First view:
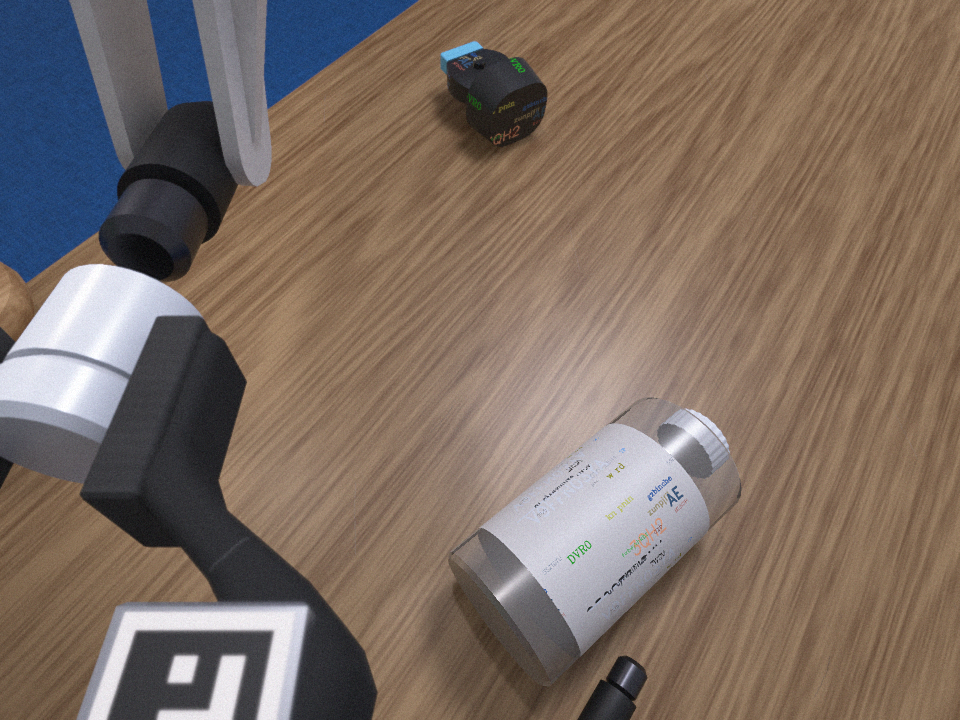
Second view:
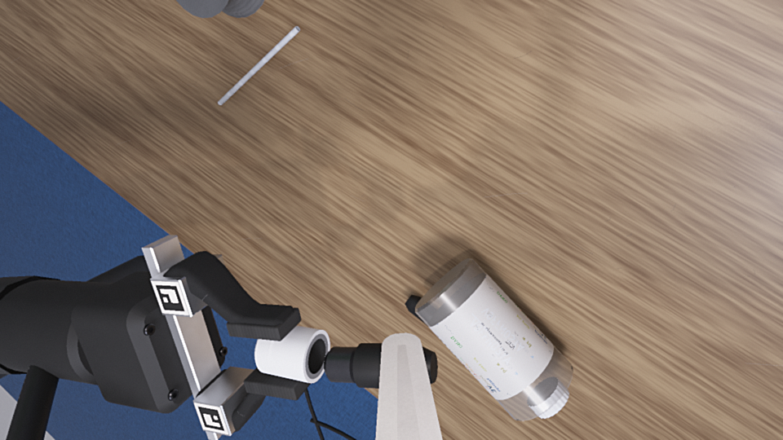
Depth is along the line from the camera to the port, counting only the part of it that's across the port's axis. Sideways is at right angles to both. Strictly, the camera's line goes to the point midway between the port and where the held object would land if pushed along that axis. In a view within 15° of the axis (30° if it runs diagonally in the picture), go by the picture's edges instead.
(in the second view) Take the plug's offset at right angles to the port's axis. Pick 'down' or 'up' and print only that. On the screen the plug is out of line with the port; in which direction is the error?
down

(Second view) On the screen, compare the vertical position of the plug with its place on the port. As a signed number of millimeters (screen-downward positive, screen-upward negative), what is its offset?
+2.0 mm

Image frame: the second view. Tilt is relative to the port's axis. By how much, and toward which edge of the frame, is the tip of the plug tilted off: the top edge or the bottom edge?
8° toward the bottom edge

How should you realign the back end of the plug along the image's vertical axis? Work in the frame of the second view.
Tilt it down

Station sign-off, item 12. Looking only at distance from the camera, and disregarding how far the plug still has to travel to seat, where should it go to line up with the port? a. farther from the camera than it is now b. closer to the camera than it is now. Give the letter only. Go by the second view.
a

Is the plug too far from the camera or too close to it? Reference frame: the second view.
Too close to the camera, by 3.8 mm.
